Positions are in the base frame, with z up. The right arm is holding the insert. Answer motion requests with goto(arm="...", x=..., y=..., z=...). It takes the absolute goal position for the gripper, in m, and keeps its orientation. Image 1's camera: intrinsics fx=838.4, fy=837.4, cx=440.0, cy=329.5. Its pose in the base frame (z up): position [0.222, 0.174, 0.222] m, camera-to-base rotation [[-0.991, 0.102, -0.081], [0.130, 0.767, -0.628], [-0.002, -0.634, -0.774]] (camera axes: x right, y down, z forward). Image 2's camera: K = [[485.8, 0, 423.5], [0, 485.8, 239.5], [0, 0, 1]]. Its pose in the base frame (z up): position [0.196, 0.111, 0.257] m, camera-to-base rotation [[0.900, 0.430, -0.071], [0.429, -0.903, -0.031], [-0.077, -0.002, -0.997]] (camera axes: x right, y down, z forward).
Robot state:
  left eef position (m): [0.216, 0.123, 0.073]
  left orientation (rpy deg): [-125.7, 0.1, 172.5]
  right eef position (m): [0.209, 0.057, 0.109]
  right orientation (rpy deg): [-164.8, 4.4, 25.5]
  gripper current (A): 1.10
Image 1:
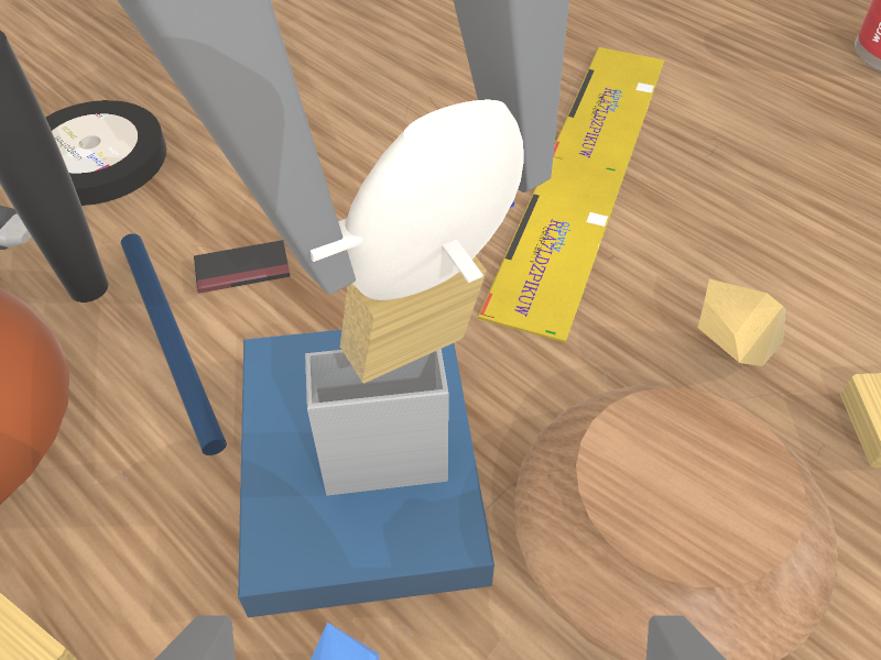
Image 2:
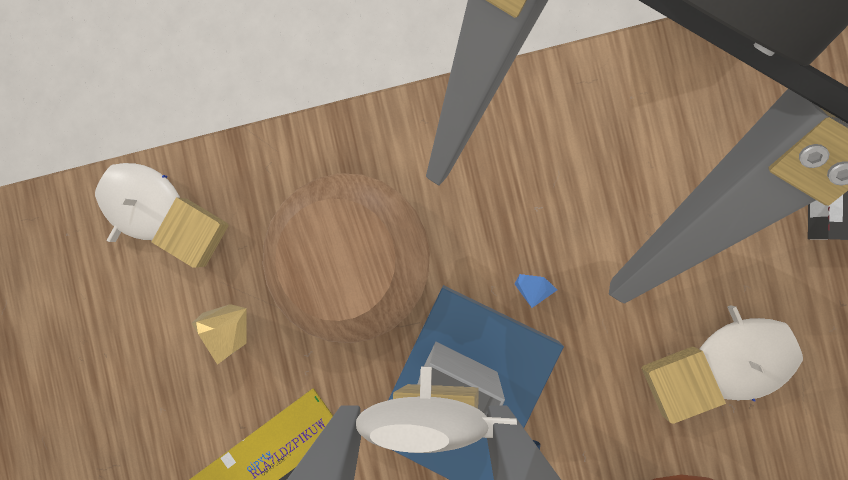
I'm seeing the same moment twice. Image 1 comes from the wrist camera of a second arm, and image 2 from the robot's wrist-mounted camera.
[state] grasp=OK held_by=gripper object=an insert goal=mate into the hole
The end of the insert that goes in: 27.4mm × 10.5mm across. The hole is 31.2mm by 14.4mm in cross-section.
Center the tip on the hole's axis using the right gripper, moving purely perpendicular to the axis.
goto(arm="right", x=0.216, y=0.057, z=0.109)
